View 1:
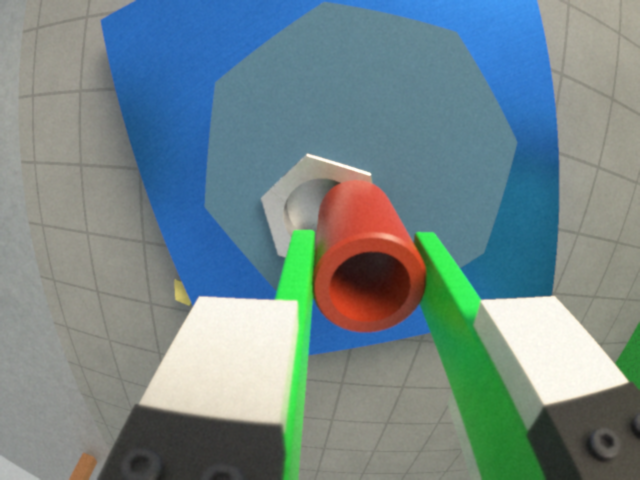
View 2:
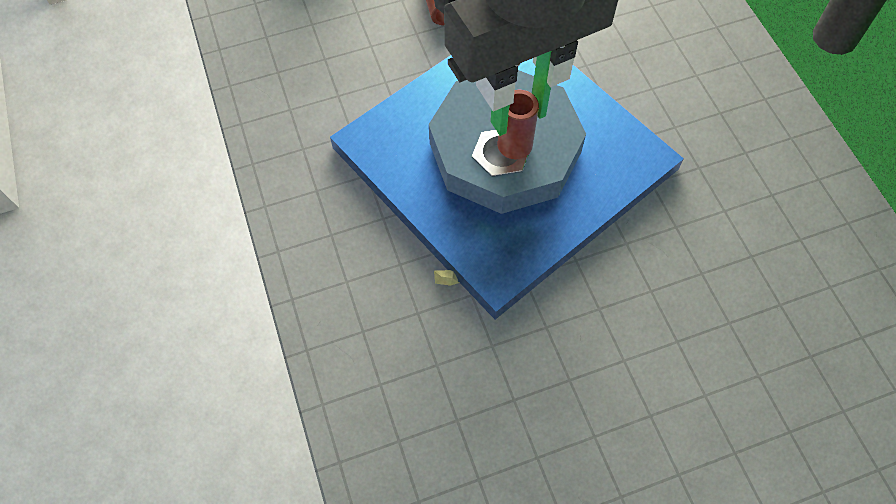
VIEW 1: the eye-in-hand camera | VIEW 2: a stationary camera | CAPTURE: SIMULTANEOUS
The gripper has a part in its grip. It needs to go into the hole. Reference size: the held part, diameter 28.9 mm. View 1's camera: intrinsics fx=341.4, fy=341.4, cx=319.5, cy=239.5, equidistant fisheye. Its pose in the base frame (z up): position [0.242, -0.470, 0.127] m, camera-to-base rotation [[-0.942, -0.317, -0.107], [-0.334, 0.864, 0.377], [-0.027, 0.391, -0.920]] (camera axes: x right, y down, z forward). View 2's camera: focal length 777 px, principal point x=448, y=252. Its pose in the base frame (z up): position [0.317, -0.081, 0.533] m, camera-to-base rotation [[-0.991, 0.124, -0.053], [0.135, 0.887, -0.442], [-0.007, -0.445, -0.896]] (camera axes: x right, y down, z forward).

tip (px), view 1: x=355, y=216
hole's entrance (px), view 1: x=322, y=216
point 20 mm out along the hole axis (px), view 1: x=321, y=236
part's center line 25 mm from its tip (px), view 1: x=360, y=242
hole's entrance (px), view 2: x=501, y=151
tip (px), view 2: x=515, y=144
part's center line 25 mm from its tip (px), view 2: x=517, y=126
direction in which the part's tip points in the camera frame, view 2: [0.01, 0.44, 0.90]
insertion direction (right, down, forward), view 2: [0.01, 0.44, 0.90]
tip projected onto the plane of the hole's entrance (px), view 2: x=515, y=144
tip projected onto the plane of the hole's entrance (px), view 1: x=355, y=216
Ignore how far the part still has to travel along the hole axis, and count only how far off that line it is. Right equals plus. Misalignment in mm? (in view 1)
13 mm
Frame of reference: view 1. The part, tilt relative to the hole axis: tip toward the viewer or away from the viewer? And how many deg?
0 deg
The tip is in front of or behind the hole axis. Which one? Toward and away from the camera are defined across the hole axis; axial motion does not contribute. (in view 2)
behind
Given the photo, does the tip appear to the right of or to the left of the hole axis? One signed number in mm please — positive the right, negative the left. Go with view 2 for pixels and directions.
10
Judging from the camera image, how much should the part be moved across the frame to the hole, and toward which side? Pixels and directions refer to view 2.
10 mm toward the left
